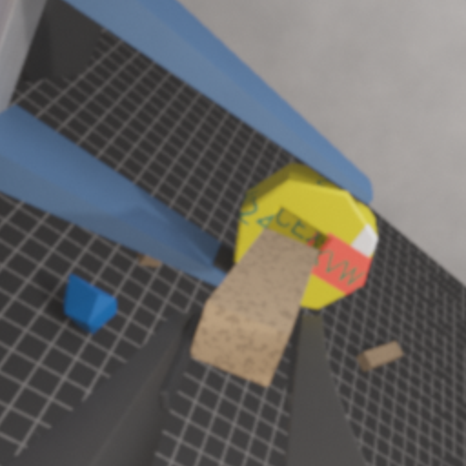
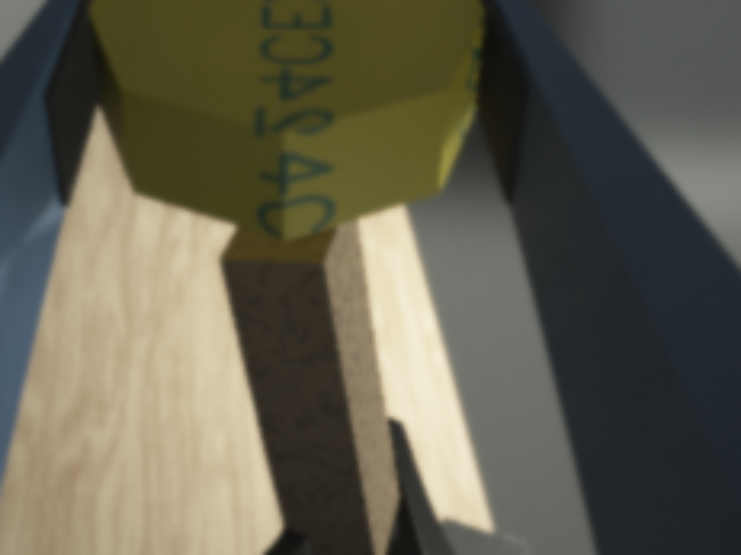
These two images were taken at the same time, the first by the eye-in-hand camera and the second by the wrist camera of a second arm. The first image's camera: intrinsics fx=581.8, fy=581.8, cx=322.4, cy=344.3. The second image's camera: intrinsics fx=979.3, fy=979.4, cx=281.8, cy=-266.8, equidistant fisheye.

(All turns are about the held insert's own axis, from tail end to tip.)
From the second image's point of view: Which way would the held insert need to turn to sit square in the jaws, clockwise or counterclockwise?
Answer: Clockwise
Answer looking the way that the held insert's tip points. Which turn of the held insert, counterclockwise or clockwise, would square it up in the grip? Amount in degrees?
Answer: Counterclockwise, 21°
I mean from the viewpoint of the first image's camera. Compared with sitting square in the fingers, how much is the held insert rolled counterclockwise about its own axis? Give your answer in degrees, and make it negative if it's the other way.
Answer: -21
